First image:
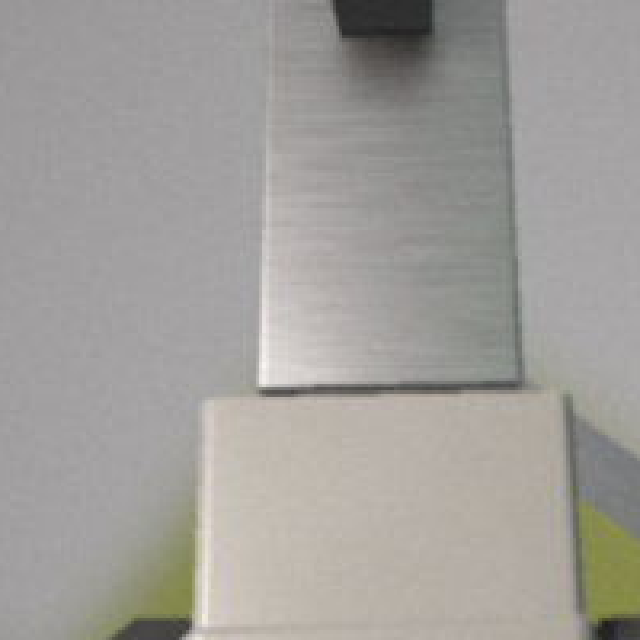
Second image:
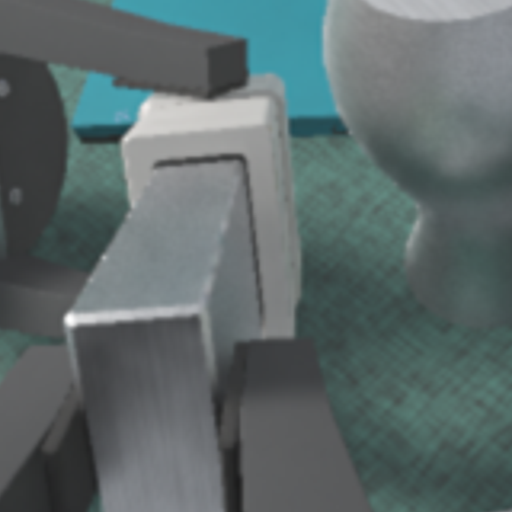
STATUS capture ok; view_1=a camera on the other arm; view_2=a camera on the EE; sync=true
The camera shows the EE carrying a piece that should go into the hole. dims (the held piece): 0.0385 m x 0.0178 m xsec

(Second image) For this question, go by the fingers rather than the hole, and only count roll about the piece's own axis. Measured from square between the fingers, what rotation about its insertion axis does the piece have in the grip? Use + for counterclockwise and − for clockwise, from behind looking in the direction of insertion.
3°
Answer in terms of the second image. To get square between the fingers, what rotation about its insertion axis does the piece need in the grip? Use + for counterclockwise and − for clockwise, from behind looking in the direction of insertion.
-3°
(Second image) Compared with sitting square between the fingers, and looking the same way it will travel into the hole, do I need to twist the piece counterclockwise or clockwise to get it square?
clockwise
